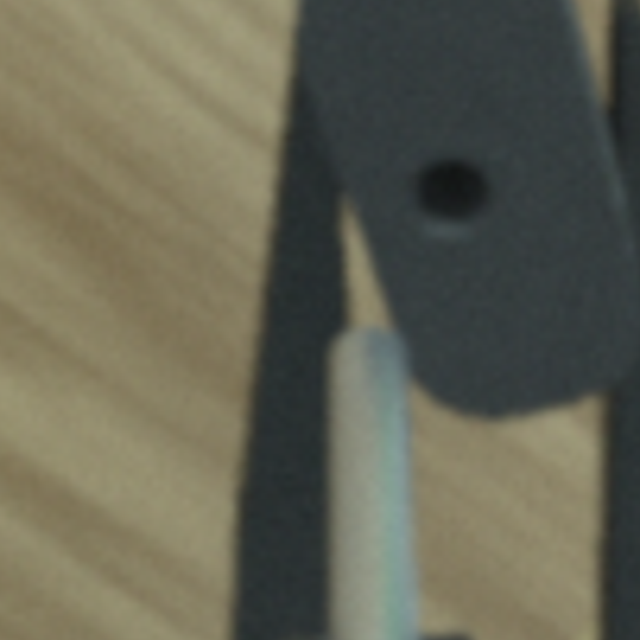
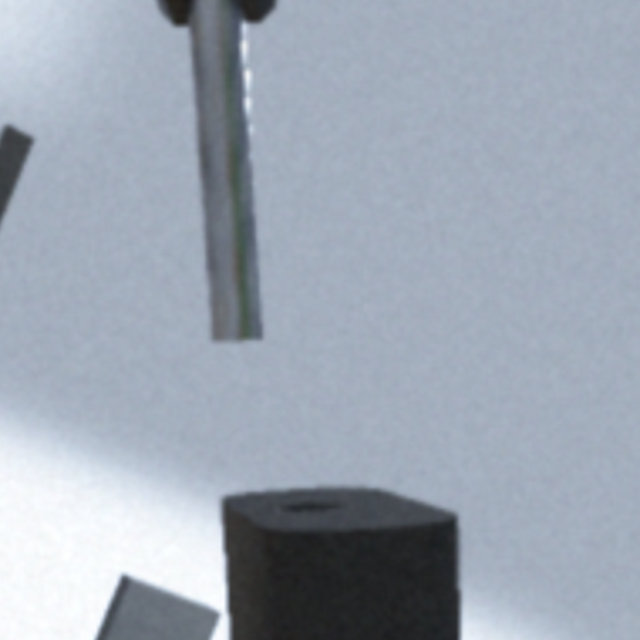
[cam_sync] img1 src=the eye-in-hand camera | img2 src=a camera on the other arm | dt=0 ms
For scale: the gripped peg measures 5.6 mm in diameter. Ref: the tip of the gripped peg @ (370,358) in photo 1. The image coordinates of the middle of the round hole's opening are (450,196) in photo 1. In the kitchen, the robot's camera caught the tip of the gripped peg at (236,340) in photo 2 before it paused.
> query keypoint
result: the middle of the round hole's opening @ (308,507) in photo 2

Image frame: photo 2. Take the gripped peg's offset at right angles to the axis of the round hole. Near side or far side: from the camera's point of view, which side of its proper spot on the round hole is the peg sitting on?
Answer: Near side
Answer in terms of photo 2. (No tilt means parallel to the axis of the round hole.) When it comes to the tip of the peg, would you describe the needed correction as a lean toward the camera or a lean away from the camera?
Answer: Toward
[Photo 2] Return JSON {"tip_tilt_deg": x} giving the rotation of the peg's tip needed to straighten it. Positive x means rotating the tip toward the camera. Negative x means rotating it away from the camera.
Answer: {"tip_tilt_deg": 3}
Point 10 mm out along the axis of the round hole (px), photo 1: (455,259)
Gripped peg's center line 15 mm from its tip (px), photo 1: (372,485)
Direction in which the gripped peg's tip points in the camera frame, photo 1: [0.02, -0.60, 0.80]
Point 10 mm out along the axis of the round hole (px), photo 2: (304,418)
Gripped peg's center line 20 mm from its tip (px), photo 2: (224,146)
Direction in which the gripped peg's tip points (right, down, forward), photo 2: [0.05, 0.98, 0.22]
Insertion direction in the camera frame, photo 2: [0.04, 0.99, 0.16]
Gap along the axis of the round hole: 18.7 mm
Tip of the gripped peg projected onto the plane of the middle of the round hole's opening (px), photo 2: (246,512)
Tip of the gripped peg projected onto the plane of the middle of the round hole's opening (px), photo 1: (366,233)
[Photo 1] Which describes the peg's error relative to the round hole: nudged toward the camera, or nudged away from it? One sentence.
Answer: It's nudged away from the camera.
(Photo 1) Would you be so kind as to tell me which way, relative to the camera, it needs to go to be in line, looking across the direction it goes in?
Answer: Toward the camera
